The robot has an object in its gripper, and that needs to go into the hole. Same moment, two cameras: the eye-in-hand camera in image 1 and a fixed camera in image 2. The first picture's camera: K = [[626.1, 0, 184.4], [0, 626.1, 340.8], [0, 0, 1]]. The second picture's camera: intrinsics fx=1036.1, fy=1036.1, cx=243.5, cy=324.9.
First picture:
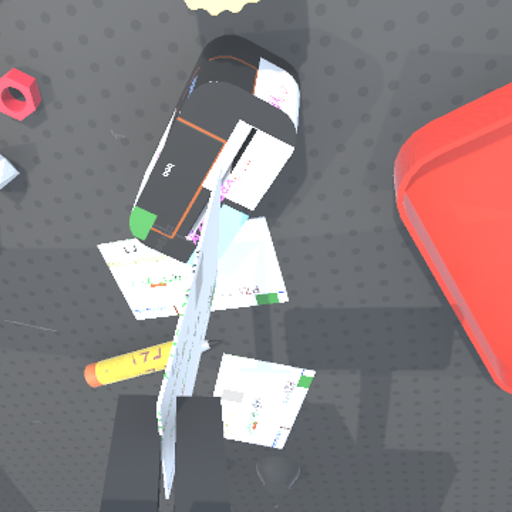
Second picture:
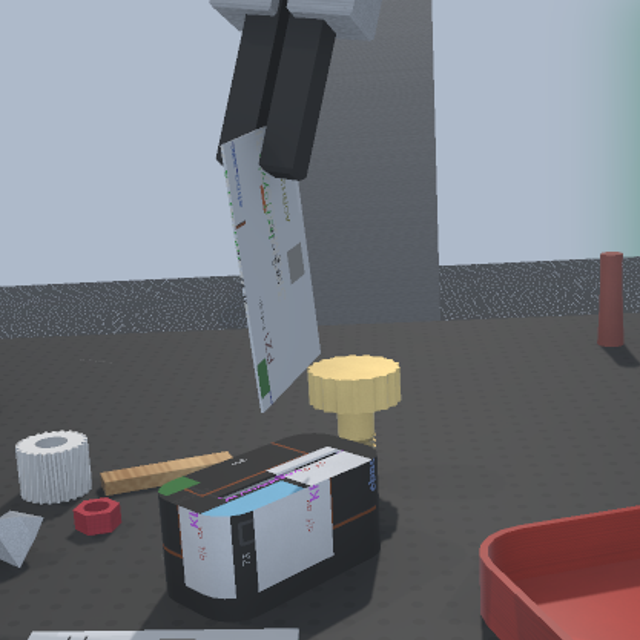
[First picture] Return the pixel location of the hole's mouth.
(219,188)

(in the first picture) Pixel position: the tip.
(218,228)

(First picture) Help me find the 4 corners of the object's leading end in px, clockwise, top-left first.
(219,166), (221,166), (217,279), (214,278)

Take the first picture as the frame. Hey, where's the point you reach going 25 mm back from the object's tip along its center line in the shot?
(204,283)

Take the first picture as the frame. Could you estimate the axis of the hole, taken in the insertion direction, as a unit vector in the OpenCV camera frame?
[0.16, -0.74, 0.65]

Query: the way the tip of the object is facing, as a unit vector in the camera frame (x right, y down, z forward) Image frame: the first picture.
[0.19, -0.80, 0.57]

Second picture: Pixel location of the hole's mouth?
(283,472)

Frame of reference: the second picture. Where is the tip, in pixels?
(293,381)

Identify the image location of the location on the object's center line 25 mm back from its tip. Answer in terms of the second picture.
(283,312)

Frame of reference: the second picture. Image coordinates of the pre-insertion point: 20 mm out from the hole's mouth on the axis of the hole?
(280,417)

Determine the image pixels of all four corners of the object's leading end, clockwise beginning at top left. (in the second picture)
(317,354), (319,354), (265,411), (262,411)

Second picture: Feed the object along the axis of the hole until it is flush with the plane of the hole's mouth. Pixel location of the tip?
(298,467)

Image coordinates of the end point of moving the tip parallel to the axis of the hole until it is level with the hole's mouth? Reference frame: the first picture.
(228,175)

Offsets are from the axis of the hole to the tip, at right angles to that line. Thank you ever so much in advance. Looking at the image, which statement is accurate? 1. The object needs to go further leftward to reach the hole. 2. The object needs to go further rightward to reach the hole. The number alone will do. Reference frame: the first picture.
1

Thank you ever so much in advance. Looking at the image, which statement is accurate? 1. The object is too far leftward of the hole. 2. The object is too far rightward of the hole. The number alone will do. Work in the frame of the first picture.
2

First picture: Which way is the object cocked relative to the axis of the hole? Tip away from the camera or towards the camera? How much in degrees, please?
6° towards

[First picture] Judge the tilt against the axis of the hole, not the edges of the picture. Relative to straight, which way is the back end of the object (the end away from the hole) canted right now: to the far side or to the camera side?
Far side

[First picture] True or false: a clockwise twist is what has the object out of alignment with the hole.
False

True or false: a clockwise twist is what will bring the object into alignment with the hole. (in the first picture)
True

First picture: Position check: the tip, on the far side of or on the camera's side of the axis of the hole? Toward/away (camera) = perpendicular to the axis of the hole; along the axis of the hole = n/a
camera's side

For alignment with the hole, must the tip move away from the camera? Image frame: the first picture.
yes

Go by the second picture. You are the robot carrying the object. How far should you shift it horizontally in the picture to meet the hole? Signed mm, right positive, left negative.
-5 mm

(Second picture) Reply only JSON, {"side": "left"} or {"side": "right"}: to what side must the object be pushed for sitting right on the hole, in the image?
{"side": "left"}

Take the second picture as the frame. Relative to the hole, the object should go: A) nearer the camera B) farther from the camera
A

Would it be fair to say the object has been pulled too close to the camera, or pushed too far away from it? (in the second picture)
pushed
